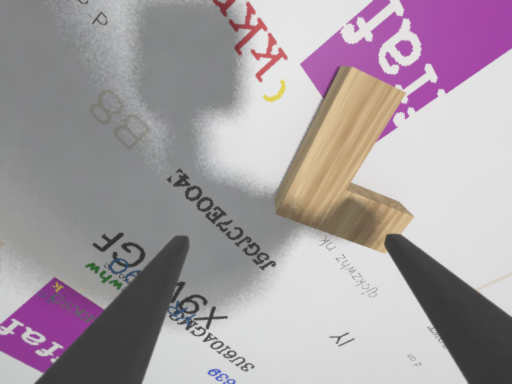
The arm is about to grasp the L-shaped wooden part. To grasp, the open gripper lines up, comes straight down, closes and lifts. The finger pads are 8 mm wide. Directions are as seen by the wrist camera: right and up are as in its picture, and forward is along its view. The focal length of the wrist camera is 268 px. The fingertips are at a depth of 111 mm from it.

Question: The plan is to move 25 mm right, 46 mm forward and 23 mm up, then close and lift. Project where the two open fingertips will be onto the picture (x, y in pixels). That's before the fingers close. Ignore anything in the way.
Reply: (251, 188) and (390, 186)

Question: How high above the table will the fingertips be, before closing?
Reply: 9 mm

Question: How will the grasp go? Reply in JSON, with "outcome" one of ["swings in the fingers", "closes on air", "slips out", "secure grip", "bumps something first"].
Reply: {"outcome": "secure grip"}

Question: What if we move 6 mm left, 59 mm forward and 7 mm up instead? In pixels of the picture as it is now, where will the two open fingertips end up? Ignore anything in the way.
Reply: (203, 213) and (331, 211)

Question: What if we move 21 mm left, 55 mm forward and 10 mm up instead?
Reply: (178, 209) and (308, 208)

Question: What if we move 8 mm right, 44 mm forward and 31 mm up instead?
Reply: (221, 175) and (361, 173)

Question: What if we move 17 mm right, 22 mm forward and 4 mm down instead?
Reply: (235, 241) and (399, 240)

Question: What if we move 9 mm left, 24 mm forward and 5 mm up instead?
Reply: (182, 223) and (343, 222)

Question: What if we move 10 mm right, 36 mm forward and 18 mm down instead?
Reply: (223, 262) and (371, 262)

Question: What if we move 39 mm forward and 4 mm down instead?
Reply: (206, 235) and (351, 234)
